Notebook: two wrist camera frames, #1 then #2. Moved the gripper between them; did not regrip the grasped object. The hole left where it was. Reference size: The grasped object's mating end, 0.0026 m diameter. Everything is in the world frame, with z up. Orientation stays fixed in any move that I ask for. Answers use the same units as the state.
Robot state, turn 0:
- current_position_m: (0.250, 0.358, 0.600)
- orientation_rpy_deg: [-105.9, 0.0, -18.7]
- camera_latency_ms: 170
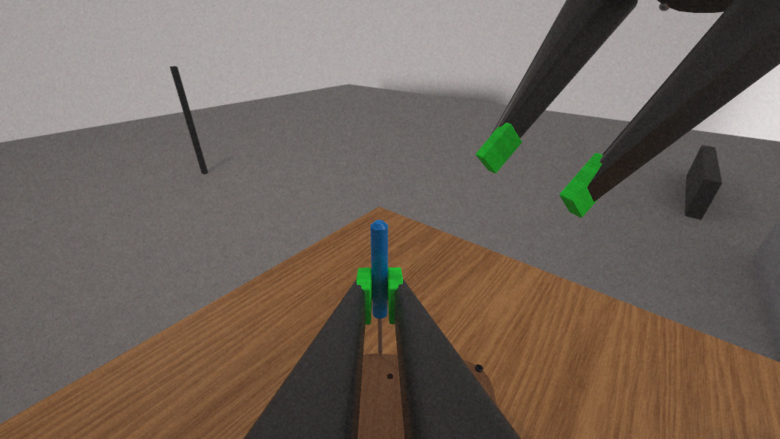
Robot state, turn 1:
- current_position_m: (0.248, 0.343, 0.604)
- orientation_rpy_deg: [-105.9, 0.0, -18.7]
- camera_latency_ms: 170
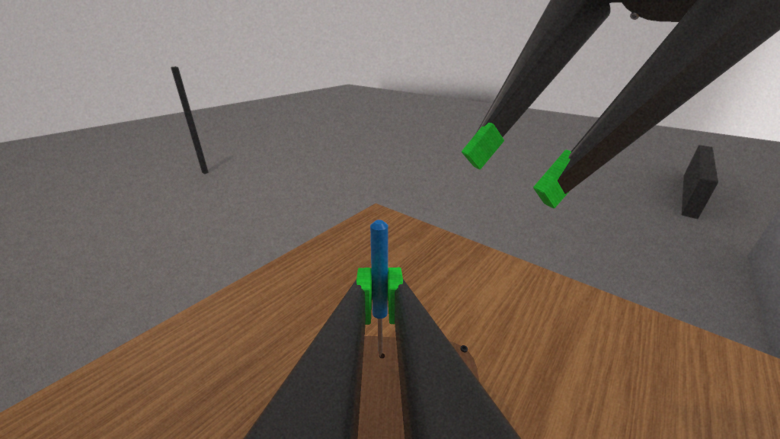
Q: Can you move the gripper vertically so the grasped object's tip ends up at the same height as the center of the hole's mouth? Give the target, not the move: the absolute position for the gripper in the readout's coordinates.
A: (0.248, 0.343, 0.600)
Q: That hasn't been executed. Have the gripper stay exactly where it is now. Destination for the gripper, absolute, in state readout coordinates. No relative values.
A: (0.248, 0.343, 0.604)
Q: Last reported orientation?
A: [-105.9, 0.0, -18.7]
